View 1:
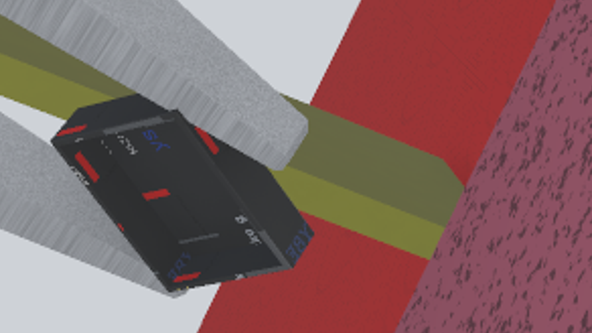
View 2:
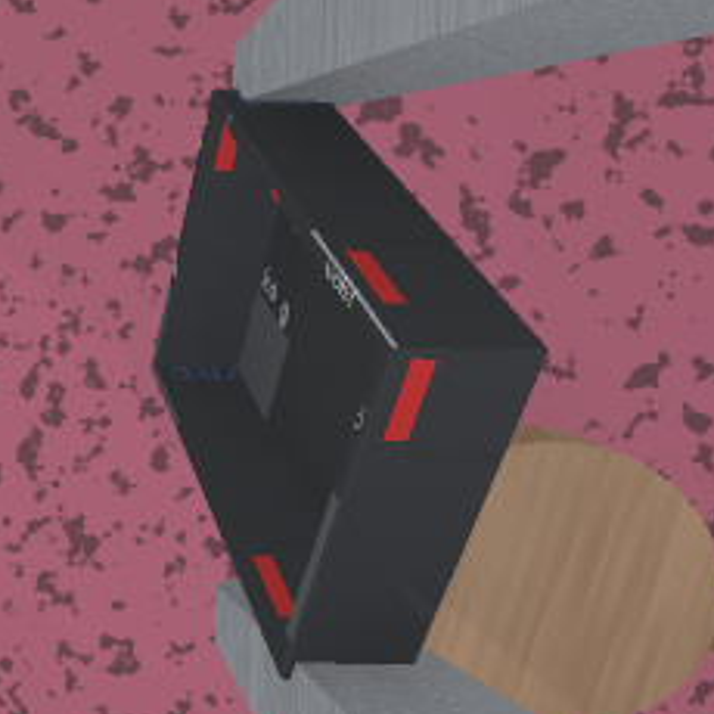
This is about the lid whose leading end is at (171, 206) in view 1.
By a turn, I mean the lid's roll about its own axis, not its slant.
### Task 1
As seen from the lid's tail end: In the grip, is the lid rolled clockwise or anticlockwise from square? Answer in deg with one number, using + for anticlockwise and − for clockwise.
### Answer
30
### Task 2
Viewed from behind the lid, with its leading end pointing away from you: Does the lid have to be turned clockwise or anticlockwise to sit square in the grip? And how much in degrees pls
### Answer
30° clockwise
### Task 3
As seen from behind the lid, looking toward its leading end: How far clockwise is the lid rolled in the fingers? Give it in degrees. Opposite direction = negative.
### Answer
-30
